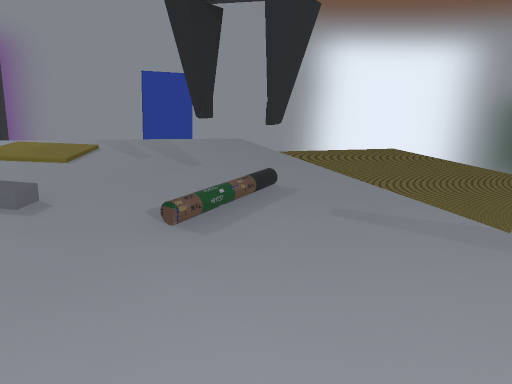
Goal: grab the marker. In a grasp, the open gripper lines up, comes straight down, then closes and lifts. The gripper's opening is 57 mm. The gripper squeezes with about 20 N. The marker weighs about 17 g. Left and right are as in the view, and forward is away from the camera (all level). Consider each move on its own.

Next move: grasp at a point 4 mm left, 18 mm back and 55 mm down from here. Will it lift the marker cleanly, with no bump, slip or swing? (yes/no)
yes

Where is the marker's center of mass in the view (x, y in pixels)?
(229, 191)

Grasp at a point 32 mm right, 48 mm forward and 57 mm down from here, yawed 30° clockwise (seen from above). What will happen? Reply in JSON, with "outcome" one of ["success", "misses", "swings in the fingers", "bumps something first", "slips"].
{"outcome": "slips"}

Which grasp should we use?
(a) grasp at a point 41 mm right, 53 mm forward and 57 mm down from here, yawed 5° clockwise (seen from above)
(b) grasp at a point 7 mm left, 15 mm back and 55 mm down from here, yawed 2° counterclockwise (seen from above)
(b)

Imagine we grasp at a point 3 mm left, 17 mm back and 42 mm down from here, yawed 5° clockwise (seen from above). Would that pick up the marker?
No

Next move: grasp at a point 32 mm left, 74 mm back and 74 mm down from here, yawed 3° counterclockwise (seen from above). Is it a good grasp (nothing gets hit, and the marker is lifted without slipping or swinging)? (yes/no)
no

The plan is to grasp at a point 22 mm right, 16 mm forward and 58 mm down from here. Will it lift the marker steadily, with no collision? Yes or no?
Yes

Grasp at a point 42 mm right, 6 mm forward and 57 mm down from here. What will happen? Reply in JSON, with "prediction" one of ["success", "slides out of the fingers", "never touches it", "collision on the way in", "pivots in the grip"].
{"prediction": "collision on the way in"}

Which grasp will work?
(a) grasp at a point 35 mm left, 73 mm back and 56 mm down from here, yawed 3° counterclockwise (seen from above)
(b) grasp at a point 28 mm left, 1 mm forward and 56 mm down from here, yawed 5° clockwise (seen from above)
(a)
